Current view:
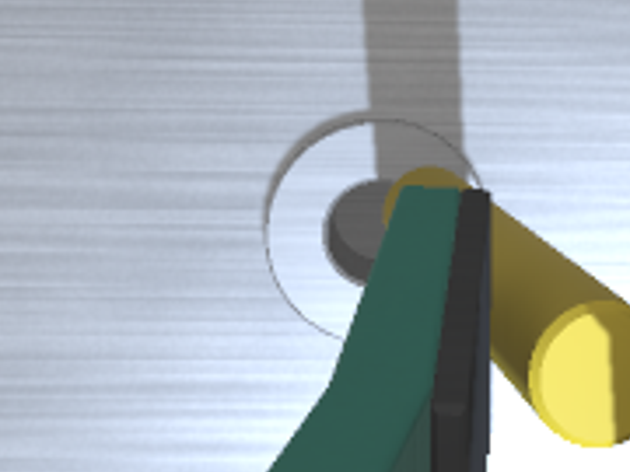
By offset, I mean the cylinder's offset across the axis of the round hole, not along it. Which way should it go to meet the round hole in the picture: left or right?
Left
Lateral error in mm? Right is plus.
6 mm
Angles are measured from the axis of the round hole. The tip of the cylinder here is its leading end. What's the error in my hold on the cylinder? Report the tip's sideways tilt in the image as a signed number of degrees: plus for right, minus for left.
-9°
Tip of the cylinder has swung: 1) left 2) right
1
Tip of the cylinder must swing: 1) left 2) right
2
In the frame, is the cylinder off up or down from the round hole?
up
